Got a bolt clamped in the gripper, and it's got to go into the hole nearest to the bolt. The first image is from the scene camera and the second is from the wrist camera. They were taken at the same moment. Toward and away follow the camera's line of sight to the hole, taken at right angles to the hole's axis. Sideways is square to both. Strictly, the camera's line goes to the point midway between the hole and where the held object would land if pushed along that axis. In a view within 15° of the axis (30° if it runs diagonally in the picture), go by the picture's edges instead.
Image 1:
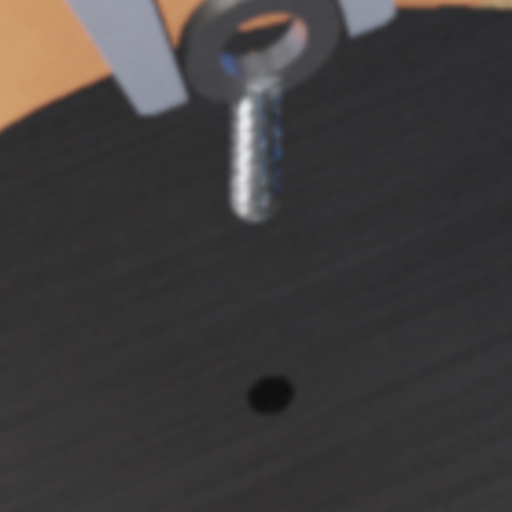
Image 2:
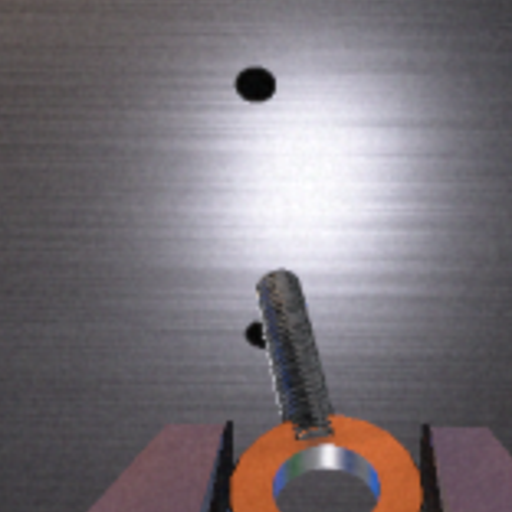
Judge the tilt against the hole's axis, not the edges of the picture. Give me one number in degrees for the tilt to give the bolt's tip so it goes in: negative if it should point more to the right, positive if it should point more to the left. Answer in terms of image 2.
-12°
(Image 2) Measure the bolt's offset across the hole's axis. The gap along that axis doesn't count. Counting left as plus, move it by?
7.0 mm
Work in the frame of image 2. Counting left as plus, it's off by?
-7.0 mm
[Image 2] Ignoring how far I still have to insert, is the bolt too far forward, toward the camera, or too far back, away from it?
It's too far back.
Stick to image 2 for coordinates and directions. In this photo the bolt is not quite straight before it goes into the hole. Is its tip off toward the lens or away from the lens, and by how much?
Toward the lens, 2°
